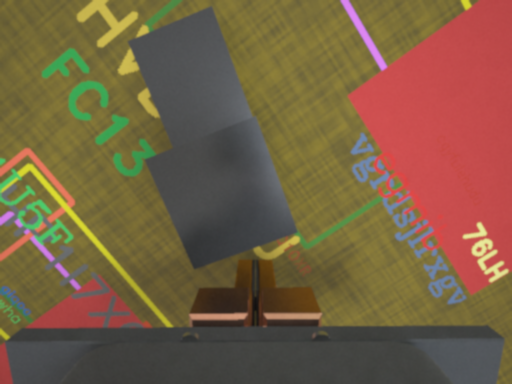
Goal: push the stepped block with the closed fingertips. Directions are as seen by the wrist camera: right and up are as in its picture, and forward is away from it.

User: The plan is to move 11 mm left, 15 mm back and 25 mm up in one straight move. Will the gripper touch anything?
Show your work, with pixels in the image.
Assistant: Path of the gripper's tip: (255, 282) to (228, 232)
Height above the table: 14 mm to 24 mm
After 13 mm, a finger hits the stepped block at (210, 263).
Answer: Yes
